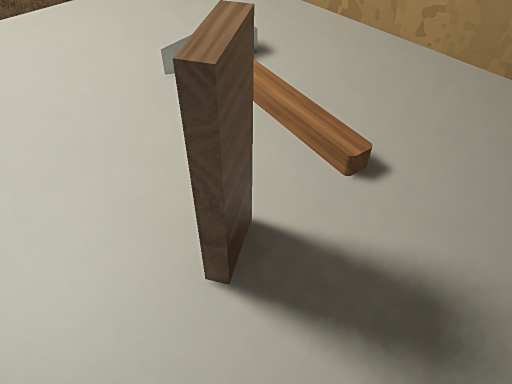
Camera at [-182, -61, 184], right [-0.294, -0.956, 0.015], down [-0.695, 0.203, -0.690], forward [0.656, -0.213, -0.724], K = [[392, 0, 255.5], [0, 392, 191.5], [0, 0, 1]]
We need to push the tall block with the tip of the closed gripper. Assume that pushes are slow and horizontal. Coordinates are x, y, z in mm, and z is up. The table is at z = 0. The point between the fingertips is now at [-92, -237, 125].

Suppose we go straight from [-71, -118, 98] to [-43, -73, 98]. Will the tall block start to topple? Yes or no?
Yes
